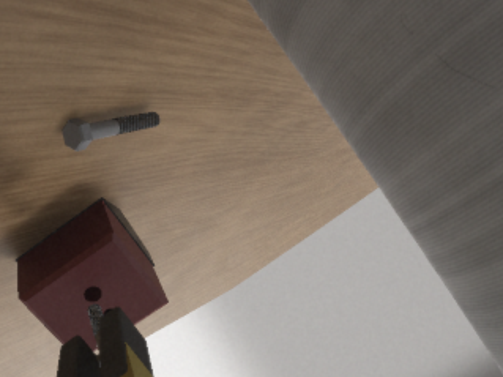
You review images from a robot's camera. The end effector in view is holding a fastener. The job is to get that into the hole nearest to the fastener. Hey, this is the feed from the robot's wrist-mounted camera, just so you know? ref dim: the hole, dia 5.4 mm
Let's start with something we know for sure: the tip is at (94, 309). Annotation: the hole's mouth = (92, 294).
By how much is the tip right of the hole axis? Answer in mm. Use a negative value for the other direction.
-1
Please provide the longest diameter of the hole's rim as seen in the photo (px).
18
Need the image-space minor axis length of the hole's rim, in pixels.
16
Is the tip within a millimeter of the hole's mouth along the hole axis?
No
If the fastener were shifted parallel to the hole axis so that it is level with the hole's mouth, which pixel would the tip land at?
(91, 295)
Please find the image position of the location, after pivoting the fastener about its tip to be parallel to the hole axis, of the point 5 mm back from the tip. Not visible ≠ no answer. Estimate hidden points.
(96, 319)
